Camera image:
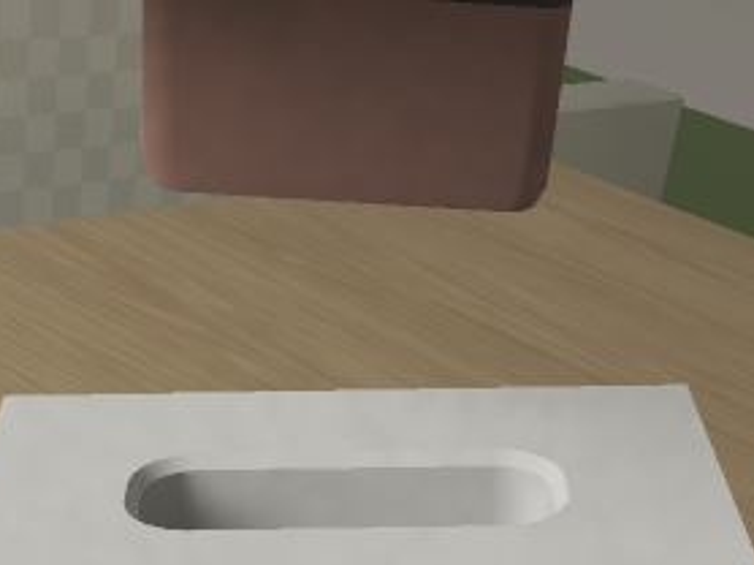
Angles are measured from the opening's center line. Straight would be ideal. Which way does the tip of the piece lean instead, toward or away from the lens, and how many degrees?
Away from the lens, 4°
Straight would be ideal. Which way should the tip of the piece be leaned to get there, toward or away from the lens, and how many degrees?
Toward the lens, 4°
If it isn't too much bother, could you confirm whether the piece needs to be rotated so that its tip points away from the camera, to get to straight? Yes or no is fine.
No
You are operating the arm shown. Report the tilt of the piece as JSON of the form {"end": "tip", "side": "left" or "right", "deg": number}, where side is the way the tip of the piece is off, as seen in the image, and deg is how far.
{"end": "tip", "side": "left", "deg": 5}
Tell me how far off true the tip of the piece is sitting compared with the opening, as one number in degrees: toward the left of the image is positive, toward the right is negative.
5°
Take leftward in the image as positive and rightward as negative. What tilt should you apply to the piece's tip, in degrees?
-5°
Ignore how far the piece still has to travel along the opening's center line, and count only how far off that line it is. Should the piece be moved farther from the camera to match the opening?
No
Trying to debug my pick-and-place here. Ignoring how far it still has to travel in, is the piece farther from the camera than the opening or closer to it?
Farther
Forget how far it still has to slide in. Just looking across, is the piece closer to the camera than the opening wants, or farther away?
farther away
